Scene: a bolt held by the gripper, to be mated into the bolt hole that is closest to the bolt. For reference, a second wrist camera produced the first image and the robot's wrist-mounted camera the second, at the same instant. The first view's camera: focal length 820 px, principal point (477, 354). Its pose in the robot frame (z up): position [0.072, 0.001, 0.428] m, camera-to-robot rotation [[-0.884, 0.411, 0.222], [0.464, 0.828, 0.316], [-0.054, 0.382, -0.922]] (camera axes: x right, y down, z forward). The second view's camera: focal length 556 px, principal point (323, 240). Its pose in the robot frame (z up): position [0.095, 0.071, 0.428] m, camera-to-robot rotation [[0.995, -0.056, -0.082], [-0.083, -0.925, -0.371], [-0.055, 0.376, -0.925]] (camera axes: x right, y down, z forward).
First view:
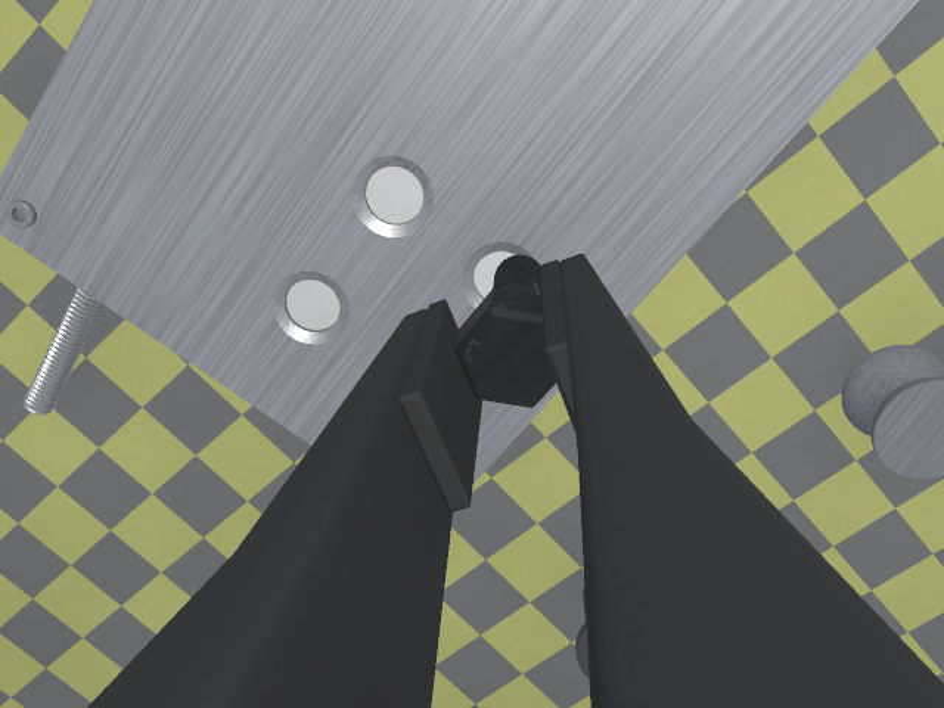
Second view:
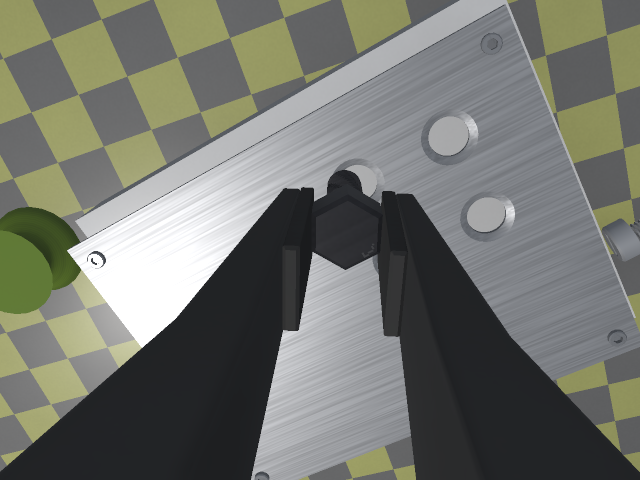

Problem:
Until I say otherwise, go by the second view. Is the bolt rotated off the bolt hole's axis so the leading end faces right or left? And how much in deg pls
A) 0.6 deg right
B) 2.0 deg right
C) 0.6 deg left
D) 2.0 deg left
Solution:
D

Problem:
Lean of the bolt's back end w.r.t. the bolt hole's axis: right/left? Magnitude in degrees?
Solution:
Right, 2.0 deg
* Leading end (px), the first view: (520, 278)
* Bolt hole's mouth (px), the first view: (501, 280)
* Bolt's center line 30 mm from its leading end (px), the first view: (511, 357)
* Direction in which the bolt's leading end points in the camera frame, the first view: [0.08, -0.41, 0.91]
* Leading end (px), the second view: (344, 186)
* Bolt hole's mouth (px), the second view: (357, 185)
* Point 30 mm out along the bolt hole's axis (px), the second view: (357, 232)
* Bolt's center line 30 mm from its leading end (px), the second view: (346, 232)
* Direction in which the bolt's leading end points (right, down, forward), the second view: [0.02, -0.36, 0.93]
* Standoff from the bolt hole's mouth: 1.7 mm
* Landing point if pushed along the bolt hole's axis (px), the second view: (344, 184)
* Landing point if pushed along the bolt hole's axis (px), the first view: (520, 274)

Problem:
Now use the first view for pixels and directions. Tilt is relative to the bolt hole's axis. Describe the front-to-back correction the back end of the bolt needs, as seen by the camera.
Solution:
Leaning toward the camera

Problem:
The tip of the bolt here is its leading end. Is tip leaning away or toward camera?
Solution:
toward
